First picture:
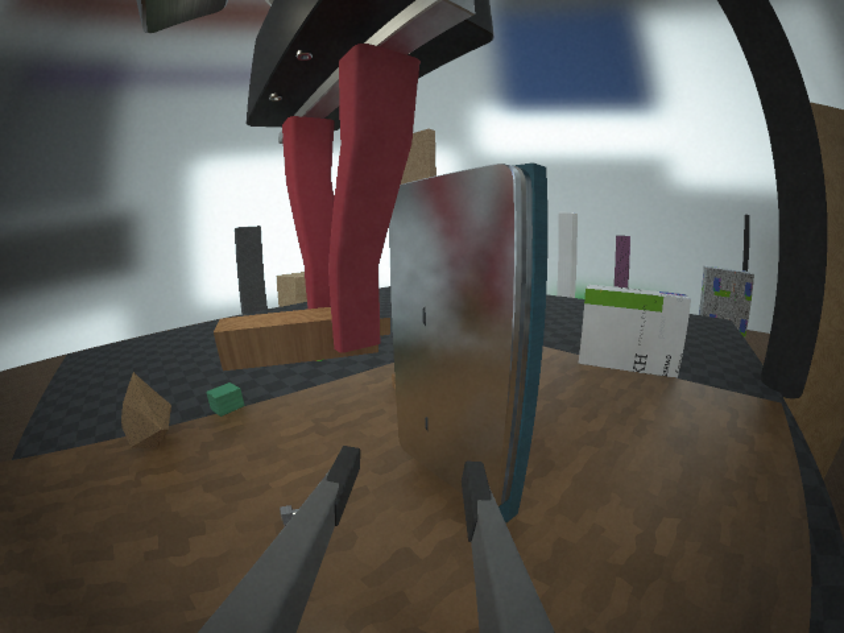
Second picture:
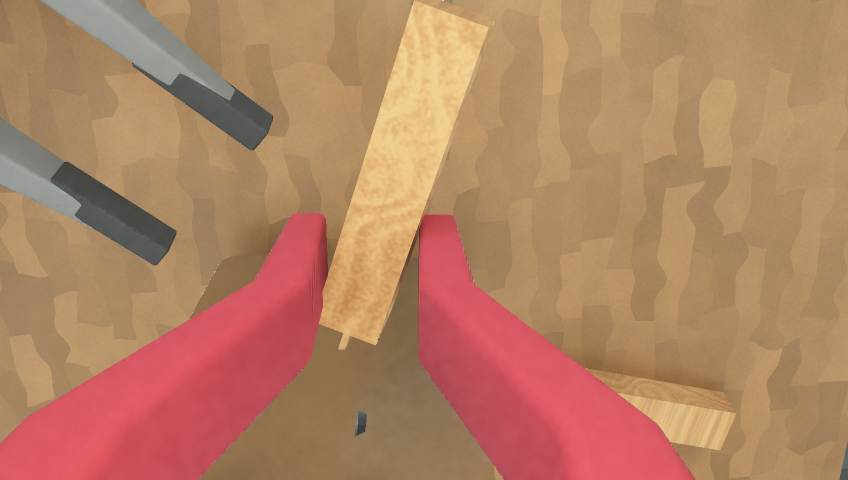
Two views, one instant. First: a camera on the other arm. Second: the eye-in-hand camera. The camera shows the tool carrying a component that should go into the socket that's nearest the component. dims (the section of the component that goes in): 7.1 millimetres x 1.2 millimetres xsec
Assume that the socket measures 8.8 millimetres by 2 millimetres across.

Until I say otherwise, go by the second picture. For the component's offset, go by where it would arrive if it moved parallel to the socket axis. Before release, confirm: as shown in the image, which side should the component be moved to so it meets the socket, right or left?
Right

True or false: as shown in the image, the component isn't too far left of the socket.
False

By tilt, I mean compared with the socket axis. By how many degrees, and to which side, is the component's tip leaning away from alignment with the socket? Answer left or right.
17 degrees, left

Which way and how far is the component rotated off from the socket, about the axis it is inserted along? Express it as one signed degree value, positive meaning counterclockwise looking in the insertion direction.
-10°
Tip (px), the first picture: [390, 325]
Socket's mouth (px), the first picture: [424, 316]
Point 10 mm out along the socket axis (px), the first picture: [404, 320]
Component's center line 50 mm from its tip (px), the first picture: [257, 340]
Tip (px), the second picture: [345, 342]
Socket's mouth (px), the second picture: [361, 422]
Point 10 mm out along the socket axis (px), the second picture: [360, 380]
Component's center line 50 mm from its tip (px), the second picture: [428, 94]
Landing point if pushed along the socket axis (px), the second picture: [347, 422]
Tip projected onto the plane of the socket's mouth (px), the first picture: [428, 317]

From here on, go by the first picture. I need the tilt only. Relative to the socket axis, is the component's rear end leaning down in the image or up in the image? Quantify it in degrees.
Up, 5°
